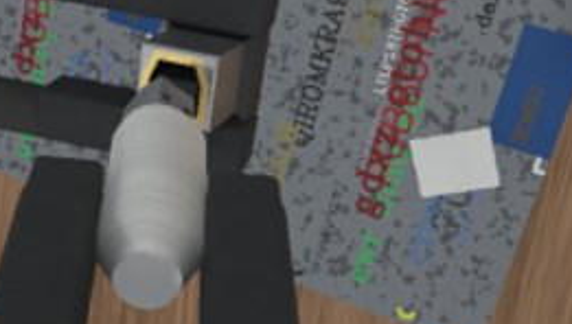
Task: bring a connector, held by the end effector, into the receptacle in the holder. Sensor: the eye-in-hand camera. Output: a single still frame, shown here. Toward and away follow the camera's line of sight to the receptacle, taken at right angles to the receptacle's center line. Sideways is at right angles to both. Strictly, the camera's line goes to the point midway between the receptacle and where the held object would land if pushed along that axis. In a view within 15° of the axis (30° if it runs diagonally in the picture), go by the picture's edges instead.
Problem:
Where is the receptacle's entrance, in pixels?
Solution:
[174, 87]
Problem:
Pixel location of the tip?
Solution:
[162, 106]
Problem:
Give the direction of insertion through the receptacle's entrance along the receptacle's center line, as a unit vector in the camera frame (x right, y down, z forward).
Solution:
[0.36, -0.34, 0.87]
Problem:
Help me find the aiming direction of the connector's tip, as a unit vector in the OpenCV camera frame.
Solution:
[0.04, -0.53, 0.84]
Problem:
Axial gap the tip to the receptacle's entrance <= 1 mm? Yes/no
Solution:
no
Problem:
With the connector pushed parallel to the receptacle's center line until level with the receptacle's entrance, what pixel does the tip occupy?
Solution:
[184, 92]
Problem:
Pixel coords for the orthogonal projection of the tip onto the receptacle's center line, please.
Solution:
[151, 101]
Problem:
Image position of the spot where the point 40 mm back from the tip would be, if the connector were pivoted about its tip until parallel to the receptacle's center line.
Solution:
[29, 188]
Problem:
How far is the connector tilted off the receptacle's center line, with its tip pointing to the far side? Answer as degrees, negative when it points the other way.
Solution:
10
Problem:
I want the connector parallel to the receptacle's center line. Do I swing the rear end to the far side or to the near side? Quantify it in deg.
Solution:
far side, 10°
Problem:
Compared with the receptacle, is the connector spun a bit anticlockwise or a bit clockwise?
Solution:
clockwise
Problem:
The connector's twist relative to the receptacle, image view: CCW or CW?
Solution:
CW
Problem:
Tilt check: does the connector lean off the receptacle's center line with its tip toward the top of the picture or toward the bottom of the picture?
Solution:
up
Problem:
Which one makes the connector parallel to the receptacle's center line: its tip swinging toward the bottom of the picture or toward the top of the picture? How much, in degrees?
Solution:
down, 20°
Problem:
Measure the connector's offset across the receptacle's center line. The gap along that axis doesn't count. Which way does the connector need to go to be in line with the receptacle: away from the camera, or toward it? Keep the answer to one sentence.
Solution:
It needs to go away from the camera.
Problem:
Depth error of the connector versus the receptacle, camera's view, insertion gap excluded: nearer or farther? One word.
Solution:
nearer
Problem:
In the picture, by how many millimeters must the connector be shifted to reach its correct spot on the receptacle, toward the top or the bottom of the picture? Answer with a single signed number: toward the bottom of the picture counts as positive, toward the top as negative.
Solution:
-1 mm
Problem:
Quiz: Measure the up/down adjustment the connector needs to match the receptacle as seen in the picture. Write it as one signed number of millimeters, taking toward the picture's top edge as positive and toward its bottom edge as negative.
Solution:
+1 mm
